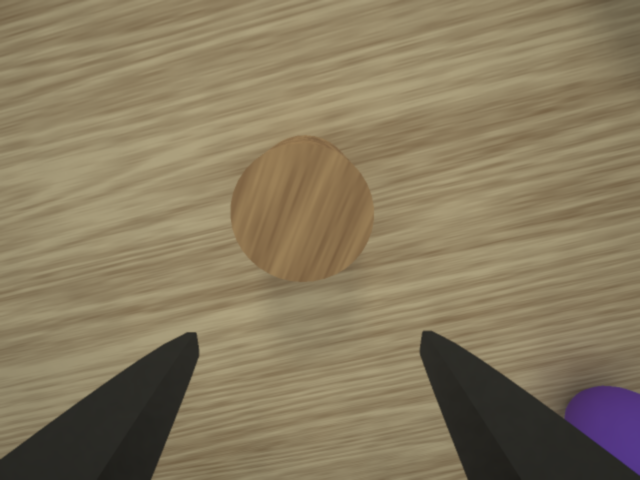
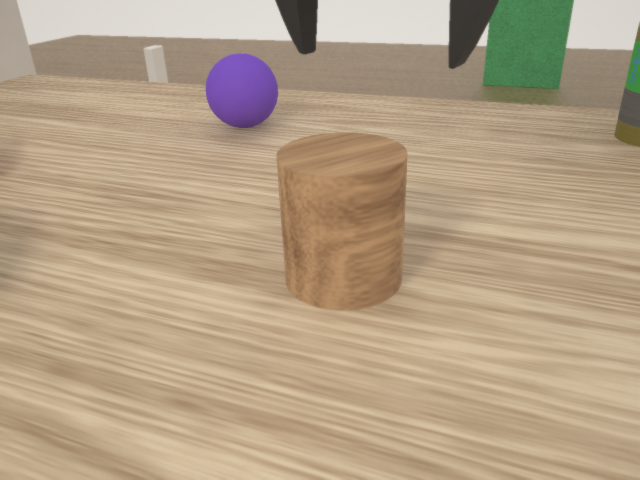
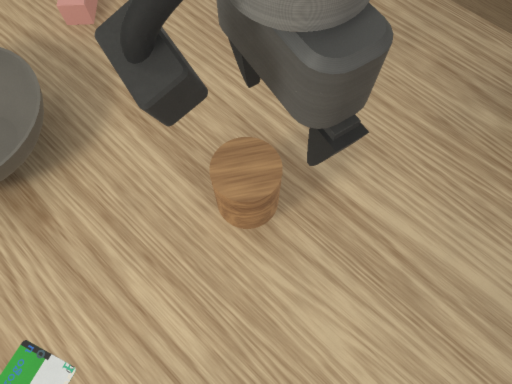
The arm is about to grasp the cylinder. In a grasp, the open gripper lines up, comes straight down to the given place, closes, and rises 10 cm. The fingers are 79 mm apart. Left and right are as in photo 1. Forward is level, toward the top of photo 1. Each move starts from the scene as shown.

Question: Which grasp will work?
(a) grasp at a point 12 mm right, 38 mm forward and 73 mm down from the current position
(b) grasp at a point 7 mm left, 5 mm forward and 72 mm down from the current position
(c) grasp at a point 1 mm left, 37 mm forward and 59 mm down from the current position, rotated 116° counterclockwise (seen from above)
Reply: (c)

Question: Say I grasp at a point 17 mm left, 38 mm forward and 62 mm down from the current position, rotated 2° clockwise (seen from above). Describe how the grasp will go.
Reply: A finger hits the cylinder on the way in.

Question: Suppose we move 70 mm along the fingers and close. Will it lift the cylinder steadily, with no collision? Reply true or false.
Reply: false

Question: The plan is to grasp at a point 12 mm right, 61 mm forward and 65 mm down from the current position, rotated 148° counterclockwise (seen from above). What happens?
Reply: It slips out as the fingers close.

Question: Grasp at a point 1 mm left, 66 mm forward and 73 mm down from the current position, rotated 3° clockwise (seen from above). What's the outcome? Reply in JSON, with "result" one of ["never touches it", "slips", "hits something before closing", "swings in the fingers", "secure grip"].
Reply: {"result": "slips"}

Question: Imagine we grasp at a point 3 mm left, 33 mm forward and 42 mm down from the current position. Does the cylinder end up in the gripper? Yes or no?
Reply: Yes

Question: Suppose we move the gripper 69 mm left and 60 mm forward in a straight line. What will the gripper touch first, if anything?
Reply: Nothing

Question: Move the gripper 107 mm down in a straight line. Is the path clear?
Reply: No

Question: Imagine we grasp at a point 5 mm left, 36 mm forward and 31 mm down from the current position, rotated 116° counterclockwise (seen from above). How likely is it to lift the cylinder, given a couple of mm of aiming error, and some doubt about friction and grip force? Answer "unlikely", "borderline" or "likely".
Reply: unlikely

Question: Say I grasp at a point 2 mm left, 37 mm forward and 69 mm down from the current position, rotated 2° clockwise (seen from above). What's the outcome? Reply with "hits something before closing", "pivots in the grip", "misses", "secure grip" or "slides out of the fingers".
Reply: secure grip
